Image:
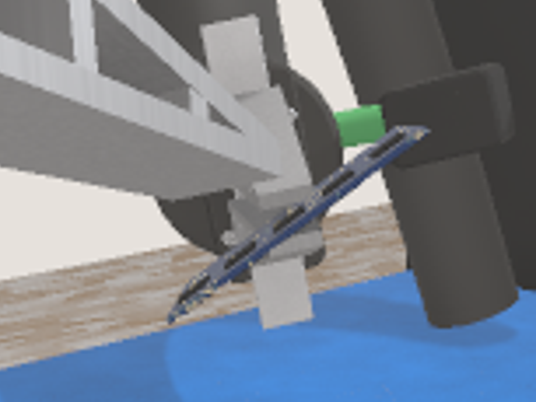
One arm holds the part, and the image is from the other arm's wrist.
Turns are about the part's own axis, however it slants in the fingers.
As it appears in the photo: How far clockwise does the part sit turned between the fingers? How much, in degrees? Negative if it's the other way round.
-25
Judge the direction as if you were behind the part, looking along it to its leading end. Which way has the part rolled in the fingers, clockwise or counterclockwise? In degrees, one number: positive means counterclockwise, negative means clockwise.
-25
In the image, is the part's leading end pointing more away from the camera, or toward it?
Toward
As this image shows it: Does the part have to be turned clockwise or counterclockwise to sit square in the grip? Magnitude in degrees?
Clockwise, 25°
